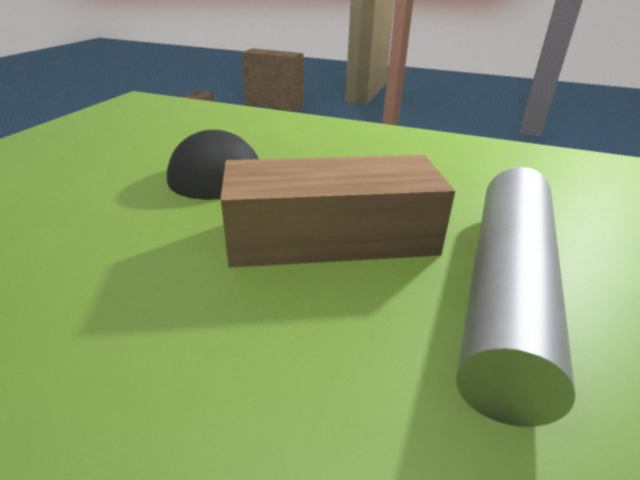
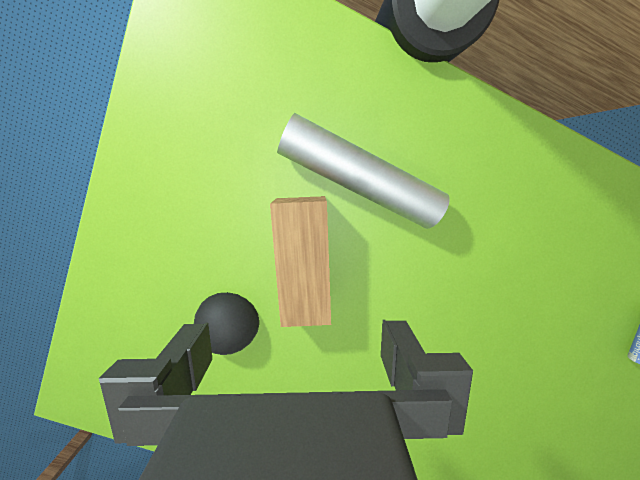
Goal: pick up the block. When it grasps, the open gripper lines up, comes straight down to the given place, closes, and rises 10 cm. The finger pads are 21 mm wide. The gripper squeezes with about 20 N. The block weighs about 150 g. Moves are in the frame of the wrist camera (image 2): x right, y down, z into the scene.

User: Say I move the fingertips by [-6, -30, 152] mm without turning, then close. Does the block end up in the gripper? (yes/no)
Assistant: yes

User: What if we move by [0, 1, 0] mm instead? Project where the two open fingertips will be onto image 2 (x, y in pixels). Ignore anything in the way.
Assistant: [210, 343] and [381, 340]

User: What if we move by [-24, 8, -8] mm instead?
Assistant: [153, 363] and [334, 359]

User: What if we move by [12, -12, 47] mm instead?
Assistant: [255, 298] and [383, 296]

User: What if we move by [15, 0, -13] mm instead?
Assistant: [231, 351] and [419, 348]
